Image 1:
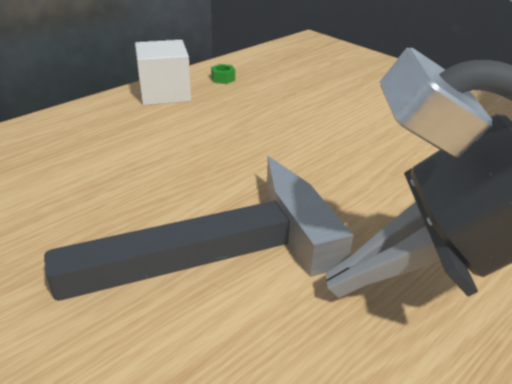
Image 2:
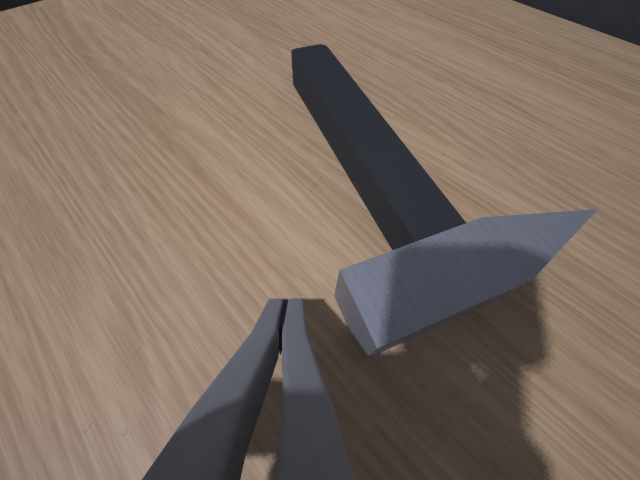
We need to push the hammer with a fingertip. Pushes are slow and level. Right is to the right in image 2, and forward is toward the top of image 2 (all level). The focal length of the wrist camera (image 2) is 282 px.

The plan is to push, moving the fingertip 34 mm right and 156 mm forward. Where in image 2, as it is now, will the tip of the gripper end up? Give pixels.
(353, 73)

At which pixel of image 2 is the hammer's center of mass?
(439, 260)

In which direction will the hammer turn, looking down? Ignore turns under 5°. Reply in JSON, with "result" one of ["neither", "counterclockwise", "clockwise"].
{"result": "clockwise"}
